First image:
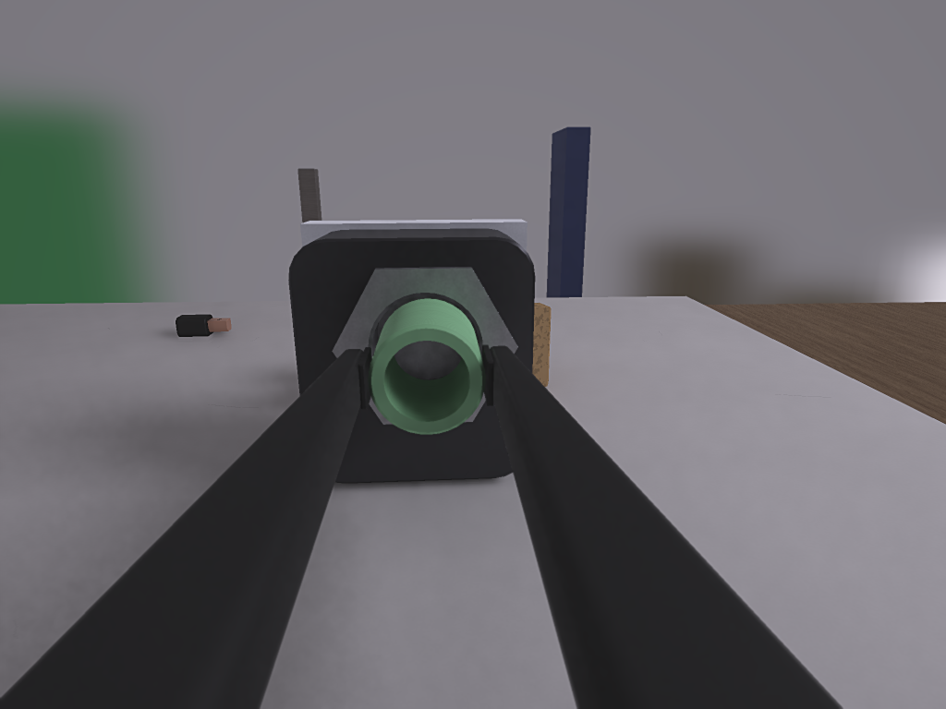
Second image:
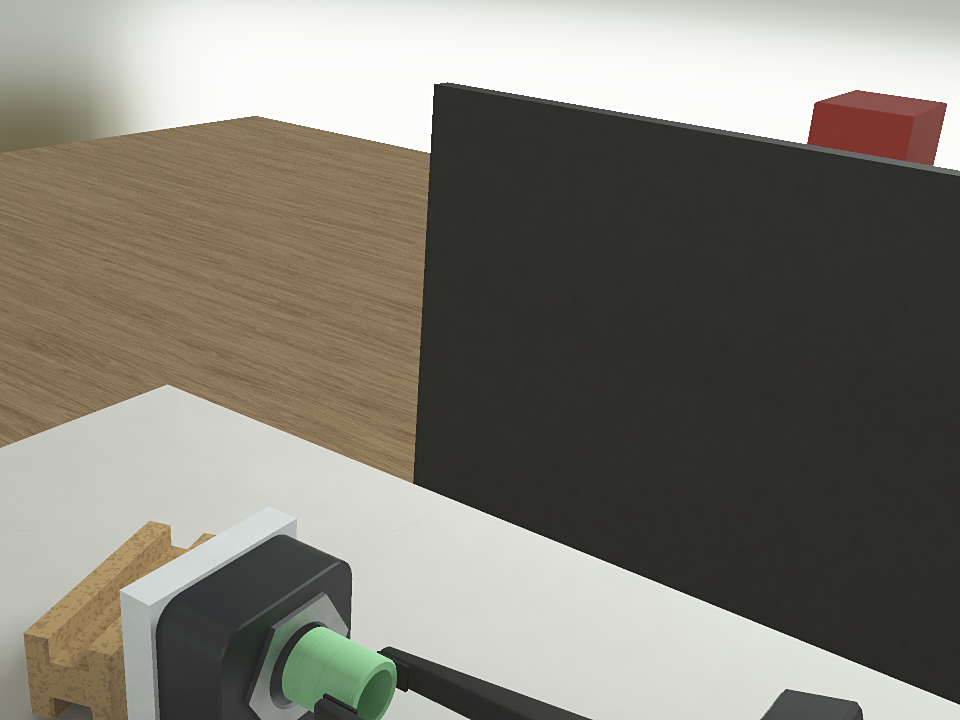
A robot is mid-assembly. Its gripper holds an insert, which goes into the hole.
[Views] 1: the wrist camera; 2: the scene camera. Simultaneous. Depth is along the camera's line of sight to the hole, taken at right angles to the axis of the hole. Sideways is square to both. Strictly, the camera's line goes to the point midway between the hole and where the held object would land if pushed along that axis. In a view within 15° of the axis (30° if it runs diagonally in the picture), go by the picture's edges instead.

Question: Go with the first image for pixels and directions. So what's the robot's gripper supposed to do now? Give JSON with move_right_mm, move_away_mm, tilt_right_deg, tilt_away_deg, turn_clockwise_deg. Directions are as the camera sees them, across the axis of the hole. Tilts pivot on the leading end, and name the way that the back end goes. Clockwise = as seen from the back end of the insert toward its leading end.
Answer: {"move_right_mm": -0.7, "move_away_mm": 1.6, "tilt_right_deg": 0, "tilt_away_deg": 0, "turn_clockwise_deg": 0}

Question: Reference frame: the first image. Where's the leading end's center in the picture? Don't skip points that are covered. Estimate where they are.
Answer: (428, 346)

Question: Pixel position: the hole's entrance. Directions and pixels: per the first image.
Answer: (426, 349)

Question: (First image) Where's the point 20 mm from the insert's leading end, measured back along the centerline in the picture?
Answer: (427, 367)

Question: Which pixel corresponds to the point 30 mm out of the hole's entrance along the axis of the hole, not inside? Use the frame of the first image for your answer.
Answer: (424, 383)

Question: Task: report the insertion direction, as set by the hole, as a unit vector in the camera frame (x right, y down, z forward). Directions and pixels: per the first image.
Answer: [-0.06, -0.30, 0.95]

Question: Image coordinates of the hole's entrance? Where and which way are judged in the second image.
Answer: (301, 665)

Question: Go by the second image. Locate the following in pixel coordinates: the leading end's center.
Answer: (308, 663)

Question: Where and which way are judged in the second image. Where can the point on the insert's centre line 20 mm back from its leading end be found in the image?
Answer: (350, 685)

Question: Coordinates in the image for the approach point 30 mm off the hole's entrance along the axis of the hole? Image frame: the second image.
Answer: (365, 698)

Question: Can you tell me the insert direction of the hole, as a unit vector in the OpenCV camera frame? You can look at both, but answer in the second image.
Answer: [-0.84, -0.26, 0.48]

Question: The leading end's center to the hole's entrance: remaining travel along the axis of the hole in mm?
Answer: 3 mm

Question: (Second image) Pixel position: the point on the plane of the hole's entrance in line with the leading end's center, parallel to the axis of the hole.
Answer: (302, 660)

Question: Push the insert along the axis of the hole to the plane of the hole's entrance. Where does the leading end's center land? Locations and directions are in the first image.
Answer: (428, 344)
